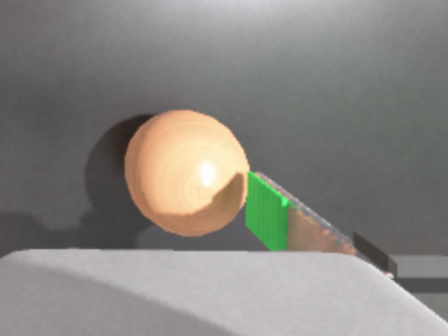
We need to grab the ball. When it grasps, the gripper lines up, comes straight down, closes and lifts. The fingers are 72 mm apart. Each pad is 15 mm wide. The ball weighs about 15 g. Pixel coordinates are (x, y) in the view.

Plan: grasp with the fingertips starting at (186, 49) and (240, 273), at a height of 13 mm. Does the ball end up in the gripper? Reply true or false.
true
